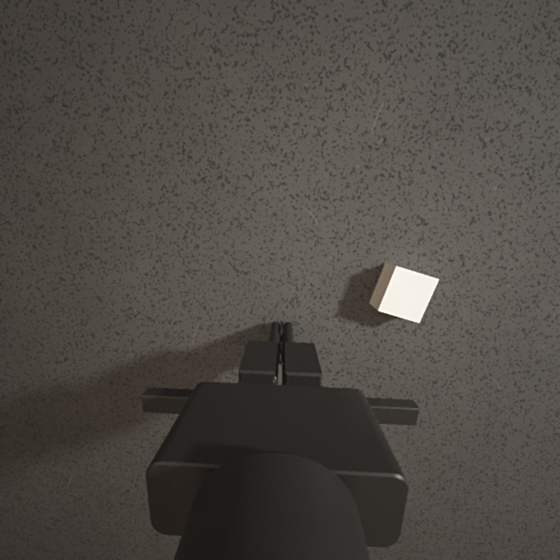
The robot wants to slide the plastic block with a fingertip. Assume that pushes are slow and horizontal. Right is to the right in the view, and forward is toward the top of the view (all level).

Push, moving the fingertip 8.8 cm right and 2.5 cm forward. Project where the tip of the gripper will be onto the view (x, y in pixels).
(405, 304)

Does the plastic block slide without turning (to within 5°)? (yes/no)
no

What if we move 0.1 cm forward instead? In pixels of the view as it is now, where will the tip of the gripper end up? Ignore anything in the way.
(281, 335)

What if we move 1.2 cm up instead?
(281, 343)

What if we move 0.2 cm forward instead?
(281, 333)

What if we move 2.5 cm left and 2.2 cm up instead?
(241, 350)

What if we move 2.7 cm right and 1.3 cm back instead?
(317, 351)
